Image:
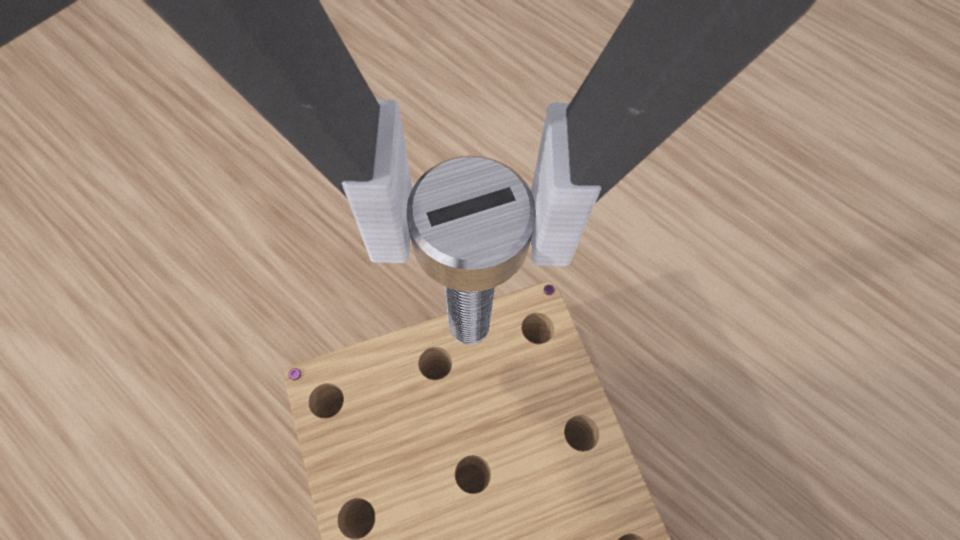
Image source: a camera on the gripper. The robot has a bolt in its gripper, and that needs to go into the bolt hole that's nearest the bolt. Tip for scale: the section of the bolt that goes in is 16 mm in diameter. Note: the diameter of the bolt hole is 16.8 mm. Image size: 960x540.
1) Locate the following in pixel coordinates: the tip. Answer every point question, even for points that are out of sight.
(469, 325)

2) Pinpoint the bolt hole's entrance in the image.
(435, 363)

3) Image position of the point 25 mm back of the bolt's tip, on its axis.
(469, 302)

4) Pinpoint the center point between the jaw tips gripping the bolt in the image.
(470, 226)

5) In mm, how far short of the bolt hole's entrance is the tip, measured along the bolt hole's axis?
Unclear when looking along the axis: roughly 50 to 79 mm. A look from the side would help.

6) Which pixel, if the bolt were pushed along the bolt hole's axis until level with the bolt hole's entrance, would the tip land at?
(465, 368)

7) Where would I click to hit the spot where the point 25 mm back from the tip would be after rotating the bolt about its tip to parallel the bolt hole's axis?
(471, 302)

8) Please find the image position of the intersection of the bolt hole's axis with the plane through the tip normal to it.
(430, 318)

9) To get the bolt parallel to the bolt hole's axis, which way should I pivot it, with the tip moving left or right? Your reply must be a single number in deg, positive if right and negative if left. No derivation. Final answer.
-1

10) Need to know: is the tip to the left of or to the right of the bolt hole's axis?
right

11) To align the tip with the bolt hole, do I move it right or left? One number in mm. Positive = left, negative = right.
14.8

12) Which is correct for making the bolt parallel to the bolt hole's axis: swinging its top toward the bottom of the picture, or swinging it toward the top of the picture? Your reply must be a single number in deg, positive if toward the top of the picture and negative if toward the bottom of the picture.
0

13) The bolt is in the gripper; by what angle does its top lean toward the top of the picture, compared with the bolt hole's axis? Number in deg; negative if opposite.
0

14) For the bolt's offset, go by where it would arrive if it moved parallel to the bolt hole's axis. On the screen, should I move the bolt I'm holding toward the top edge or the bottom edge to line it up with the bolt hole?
top
